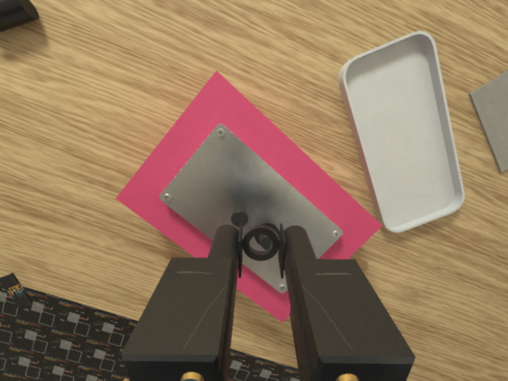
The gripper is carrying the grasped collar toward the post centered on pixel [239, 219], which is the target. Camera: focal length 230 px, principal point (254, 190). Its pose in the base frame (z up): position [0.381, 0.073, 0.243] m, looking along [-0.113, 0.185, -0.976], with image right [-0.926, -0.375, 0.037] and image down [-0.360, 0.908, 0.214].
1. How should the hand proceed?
Tilt the grasped collar's tail end 2.5 degrees right and 4.4 degrees toward the camera, pivoting on its leading end. Move the grasped collar 12.7 mm left and 0.8 mm toward the camera. Then guide it straight on.

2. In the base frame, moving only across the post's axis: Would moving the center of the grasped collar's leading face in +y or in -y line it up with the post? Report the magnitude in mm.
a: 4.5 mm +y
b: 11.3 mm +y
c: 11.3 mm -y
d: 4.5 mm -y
a

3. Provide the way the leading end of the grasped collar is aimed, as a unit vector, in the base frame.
[-0.01, -0.09, -1.00]

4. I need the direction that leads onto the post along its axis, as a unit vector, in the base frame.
[0.00, 0.00, -1.00]

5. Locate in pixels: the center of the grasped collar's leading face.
(260, 241)

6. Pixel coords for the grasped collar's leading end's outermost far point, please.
(261, 256)

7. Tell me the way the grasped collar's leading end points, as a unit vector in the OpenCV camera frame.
[0.00, -0.29, 0.96]

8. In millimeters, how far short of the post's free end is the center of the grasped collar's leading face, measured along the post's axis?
36.2 mm

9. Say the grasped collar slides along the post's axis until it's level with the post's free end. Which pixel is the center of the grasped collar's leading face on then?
(257, 219)

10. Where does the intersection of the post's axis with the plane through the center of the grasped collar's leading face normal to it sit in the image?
(238, 240)
